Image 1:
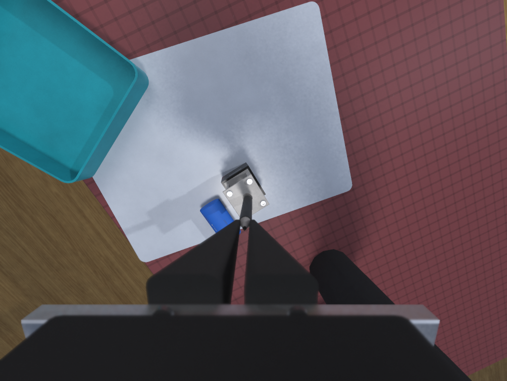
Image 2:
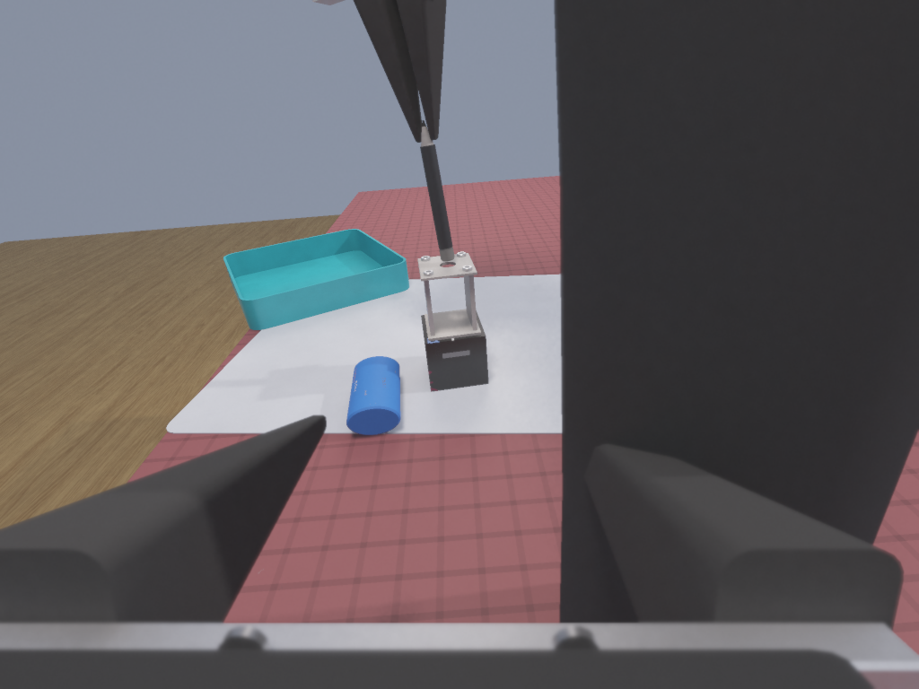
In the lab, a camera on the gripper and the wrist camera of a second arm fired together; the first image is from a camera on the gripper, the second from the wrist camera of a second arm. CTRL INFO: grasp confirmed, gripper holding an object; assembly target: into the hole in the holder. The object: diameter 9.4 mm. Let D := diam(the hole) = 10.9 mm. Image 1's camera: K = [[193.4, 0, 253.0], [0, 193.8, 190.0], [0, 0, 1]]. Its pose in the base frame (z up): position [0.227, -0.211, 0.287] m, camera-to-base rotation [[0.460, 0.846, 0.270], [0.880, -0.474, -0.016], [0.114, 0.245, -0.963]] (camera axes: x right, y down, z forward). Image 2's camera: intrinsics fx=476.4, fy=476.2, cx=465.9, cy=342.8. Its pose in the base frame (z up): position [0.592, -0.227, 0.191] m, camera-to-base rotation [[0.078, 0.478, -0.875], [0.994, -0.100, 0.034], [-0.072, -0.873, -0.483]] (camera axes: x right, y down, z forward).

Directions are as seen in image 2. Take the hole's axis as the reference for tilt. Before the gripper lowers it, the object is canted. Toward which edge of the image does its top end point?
Left

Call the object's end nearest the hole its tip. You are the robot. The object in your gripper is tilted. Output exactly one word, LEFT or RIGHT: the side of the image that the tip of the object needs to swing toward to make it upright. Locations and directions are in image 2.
LEFT

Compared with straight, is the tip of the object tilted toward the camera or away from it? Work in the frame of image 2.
The tip is tilted 5.0° toward the camera.

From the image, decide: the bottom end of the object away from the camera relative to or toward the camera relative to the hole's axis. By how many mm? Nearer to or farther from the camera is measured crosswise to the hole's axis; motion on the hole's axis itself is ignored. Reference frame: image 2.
0.5 mm away
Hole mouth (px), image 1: (247, 197)
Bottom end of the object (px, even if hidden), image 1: (248, 197)
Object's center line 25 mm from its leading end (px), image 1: (247, 204)
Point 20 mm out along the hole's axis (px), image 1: (249, 203)
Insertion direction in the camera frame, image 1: [-0.11, -0.24, 0.96]
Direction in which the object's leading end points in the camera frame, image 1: [0.00, -0.21, 0.98]
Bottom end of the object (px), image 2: (448, 259)
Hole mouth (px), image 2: (447, 264)
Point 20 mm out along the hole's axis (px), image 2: (445, 235)
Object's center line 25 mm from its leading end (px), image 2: (441, 222)
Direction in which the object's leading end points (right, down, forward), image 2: [0.16, 0.90, 0.40]
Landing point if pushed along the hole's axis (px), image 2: (448, 264)
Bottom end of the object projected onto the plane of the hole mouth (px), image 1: (247, 197)

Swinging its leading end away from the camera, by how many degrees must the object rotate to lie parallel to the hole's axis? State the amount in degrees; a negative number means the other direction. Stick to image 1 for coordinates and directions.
-4.0

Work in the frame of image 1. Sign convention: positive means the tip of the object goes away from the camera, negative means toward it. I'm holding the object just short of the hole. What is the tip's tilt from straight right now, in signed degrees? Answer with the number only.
4.0

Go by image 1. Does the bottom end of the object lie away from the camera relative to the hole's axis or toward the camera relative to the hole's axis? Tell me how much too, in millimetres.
0.6 mm toward
